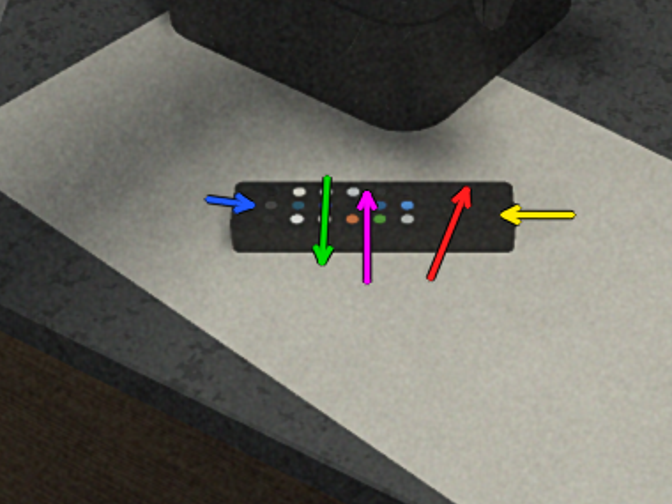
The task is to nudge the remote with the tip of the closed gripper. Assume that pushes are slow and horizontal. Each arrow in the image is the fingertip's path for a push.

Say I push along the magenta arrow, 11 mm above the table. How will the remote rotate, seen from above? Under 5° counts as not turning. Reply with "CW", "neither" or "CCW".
CW
